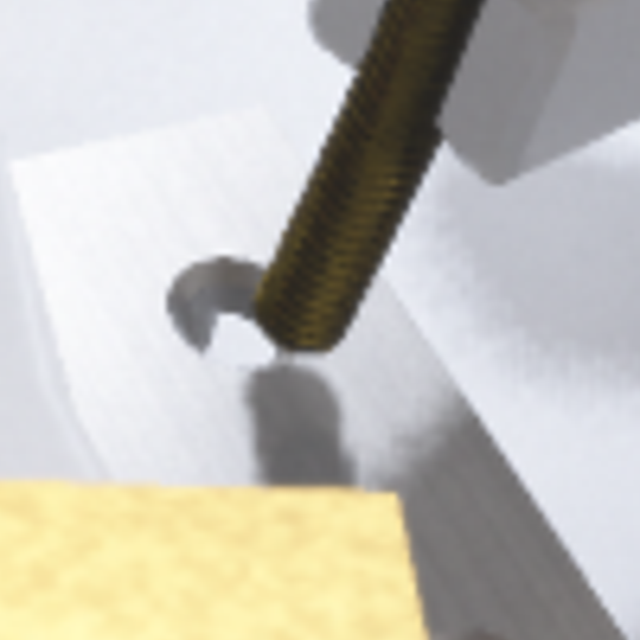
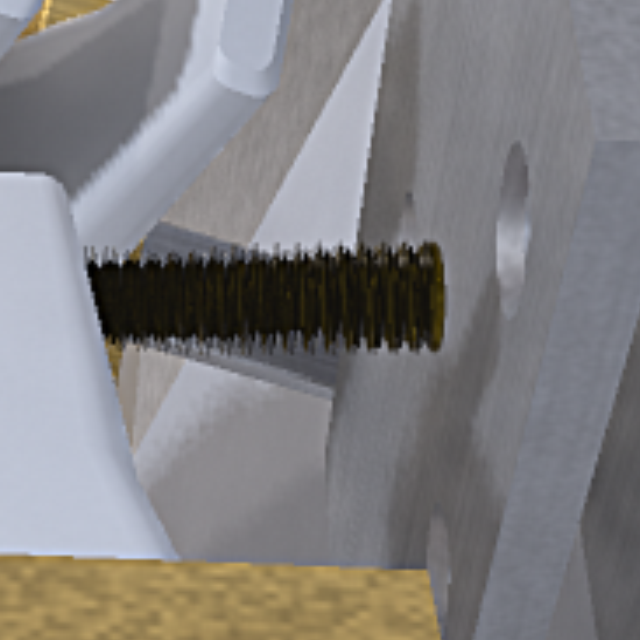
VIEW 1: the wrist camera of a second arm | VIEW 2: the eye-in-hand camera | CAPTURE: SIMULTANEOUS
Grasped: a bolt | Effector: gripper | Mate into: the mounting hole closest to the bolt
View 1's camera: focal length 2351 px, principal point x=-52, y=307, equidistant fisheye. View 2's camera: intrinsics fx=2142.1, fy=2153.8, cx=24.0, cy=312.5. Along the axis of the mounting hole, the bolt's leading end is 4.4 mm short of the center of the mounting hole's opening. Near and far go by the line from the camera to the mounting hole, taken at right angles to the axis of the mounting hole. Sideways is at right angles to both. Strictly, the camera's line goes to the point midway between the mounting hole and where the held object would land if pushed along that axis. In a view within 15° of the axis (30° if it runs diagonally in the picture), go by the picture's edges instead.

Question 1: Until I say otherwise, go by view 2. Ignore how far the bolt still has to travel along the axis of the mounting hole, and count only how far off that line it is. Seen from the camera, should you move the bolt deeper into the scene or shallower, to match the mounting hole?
Shallower
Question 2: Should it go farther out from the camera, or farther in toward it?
Farther in toward the camera, 2.4 mm.
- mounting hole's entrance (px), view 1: x=239, y=312
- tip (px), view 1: x=298, y=319
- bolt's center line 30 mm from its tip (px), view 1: x=421, y=58
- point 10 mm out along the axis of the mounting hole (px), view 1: x=268, y=230
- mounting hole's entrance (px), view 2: x=512, y=230
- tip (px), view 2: x=438, y=297
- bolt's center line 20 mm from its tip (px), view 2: x=148, y=300
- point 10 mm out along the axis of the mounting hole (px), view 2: x=364, y=225
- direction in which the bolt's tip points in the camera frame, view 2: [1.00, -0.01, -0.07]
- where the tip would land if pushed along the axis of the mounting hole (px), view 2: x=503, y=299
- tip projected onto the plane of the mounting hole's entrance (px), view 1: x=285, y=354
